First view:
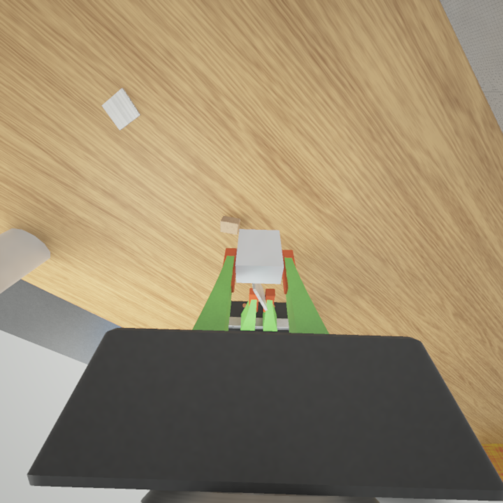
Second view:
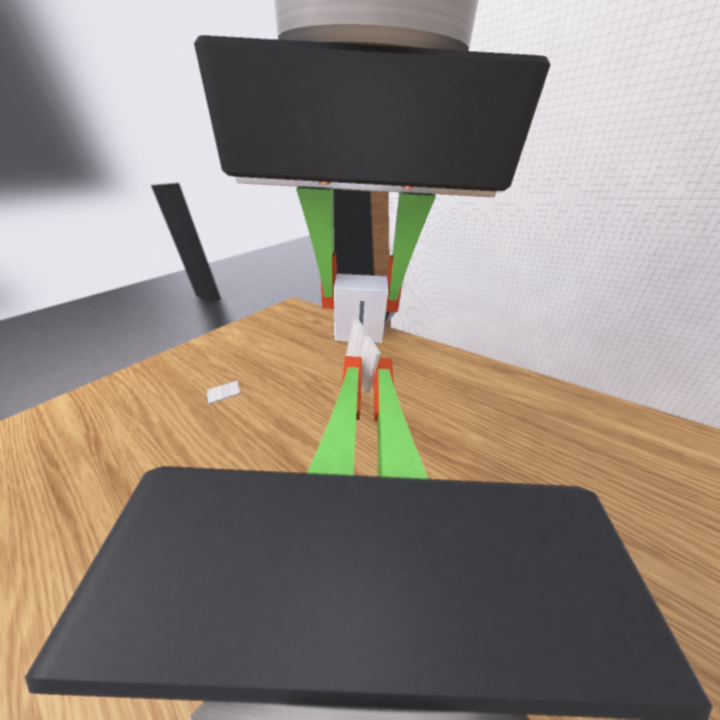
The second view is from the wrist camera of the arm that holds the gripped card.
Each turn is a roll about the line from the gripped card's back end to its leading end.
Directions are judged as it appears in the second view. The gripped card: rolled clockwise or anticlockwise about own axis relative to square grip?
clockwise

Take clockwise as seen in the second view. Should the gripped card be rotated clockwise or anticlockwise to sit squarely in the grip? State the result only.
anticlockwise

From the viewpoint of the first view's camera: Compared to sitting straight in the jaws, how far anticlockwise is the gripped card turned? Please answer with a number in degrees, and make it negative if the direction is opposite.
+8

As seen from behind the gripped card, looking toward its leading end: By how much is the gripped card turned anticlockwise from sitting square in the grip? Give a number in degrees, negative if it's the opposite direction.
-8
